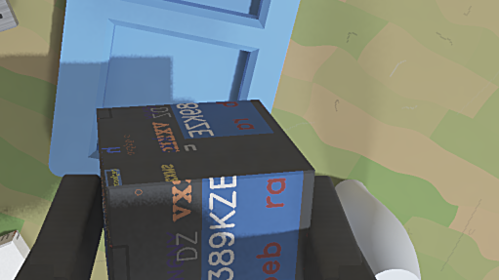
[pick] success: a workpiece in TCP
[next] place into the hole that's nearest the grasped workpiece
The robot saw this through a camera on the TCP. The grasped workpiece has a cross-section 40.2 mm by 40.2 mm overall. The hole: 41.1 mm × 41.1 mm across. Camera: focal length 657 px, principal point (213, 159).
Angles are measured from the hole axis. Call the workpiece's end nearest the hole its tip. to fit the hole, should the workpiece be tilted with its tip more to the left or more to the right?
right
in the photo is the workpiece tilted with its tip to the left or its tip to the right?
left
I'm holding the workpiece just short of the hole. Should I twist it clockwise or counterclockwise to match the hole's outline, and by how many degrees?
Clockwise, 11 degrees.
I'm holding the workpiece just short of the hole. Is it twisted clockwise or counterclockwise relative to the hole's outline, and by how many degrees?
Counterclockwise, 11 degrees.
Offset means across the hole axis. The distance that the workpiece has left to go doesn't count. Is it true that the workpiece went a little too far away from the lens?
Yes
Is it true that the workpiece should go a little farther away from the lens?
No
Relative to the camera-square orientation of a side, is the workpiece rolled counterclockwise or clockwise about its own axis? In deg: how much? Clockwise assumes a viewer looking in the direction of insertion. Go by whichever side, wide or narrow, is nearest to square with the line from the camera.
18° clockwise
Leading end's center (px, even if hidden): (179, 176)
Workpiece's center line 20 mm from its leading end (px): (193, 214)
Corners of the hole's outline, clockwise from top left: (113, 26), (251, 53), (222, 175), (95, 152)
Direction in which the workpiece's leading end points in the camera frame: [-0.21, -0.42, 0.89]
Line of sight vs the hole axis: 20°
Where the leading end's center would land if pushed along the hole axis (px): (183, 121)
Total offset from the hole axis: 6.7 mm
